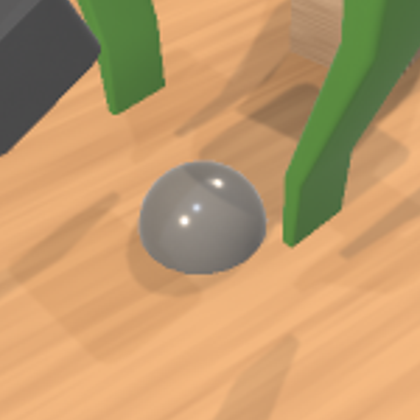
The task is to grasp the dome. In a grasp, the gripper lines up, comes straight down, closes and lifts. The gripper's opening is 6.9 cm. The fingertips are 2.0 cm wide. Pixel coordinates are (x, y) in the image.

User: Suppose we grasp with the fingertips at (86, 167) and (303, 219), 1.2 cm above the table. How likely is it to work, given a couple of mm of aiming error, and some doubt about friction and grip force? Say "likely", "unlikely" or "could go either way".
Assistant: could go either way
